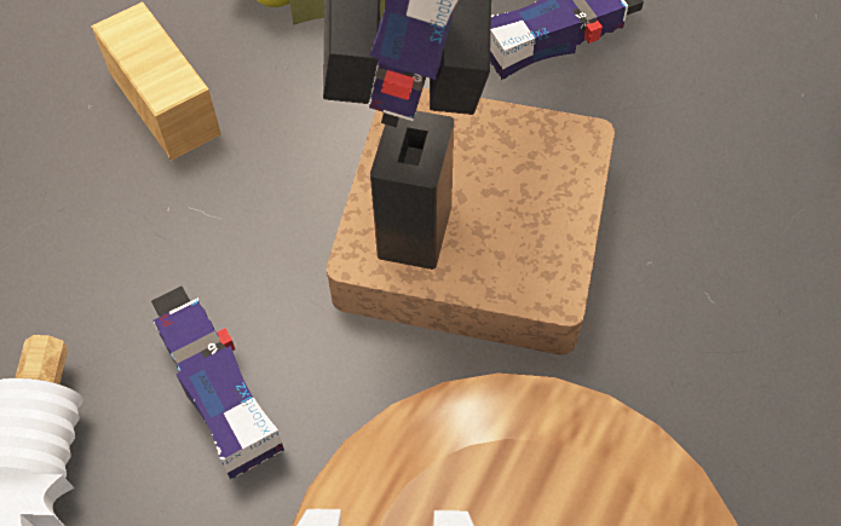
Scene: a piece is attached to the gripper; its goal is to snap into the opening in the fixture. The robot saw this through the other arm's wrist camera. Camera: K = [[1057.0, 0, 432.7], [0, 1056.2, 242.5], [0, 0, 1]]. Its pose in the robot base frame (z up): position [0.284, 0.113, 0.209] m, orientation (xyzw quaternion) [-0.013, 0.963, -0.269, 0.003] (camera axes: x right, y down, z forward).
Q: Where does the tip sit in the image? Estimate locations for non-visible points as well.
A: [393, 110]

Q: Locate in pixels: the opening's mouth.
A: [412, 146]

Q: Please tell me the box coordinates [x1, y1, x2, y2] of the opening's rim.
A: [397, 127, 427, 165]

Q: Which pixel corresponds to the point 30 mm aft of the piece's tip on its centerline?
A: [414, 27]

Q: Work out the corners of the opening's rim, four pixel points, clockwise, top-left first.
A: [407, 127], [427, 131], [418, 165], [397, 161]

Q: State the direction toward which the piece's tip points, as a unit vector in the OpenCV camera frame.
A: [-0.17, 0.44, 0.88]

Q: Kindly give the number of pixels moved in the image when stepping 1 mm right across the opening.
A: 4.2

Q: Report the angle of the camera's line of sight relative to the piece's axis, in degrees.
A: 35°

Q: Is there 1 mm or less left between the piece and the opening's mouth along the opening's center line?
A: no

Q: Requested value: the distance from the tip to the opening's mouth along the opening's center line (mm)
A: 12.3 mm

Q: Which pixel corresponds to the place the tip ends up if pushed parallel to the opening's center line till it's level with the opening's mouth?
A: [394, 143]

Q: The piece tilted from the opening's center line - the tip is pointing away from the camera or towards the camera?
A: away

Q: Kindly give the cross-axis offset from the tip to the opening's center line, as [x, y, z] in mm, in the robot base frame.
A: [-4.3, 0.9, 0.0]

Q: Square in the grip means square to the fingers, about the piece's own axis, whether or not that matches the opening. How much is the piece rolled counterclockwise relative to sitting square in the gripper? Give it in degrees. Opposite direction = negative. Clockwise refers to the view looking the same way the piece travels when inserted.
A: -13

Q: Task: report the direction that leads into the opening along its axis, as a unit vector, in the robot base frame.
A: [0.00, 0.00, -1.00]

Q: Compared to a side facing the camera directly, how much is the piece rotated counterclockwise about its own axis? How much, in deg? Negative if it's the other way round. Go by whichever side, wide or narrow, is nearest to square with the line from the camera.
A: -3

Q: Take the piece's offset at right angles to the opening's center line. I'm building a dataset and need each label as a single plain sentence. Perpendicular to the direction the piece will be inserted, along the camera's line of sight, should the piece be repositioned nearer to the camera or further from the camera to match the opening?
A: It should be repositioned nearer to the camera.

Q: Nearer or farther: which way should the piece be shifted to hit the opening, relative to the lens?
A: Nearer

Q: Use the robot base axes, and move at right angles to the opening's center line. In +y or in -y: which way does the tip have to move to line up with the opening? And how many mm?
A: +y, 0.9 mm

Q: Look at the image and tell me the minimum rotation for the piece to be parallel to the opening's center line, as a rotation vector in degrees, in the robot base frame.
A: [4, 10, 0]

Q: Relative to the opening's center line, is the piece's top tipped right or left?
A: right

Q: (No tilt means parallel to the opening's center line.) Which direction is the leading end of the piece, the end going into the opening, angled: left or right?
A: left
